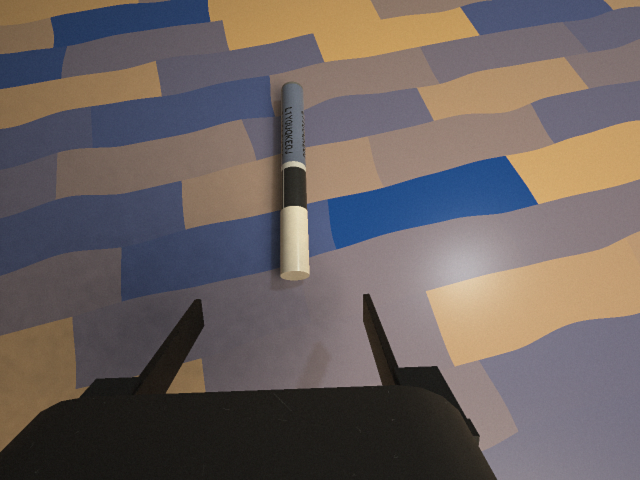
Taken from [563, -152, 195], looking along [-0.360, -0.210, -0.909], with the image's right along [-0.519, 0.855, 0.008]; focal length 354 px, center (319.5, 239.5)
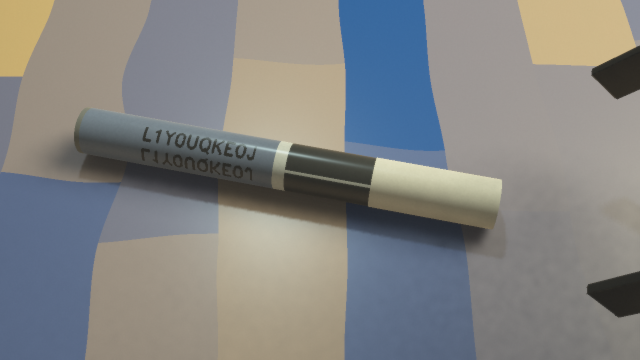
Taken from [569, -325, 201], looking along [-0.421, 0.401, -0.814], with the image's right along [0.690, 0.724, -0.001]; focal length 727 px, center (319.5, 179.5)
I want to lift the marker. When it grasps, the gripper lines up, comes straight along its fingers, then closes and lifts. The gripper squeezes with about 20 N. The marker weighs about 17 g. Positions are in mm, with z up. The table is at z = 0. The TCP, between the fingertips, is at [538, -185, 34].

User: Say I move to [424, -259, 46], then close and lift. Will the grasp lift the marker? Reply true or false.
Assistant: false
